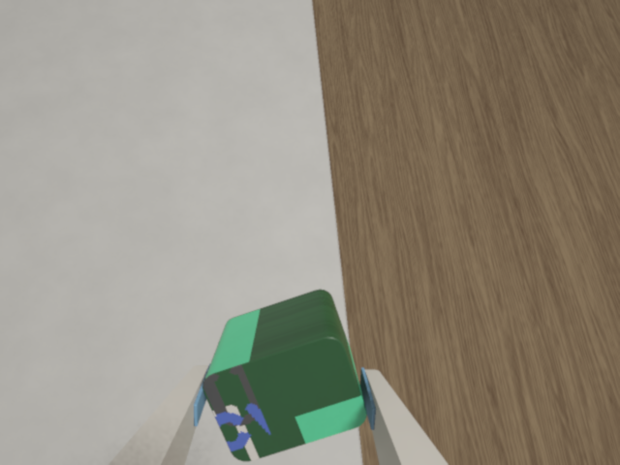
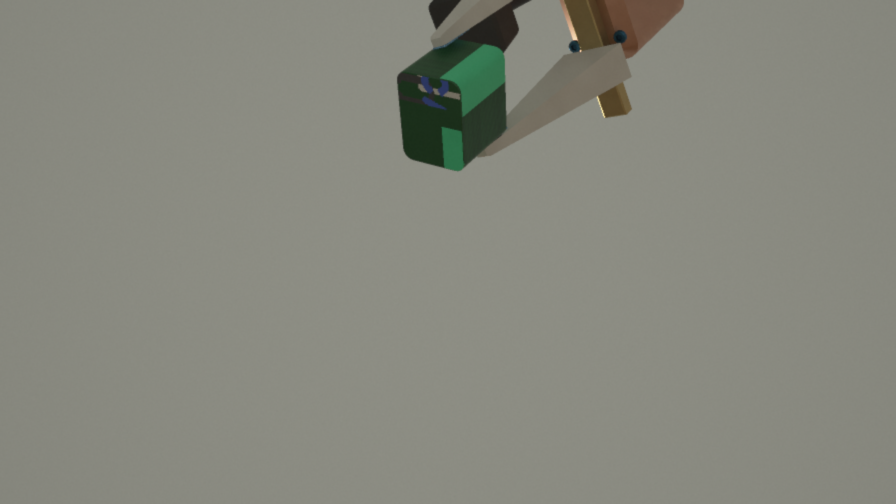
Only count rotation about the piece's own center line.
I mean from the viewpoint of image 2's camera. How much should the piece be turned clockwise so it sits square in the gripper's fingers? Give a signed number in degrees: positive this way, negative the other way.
-21.5
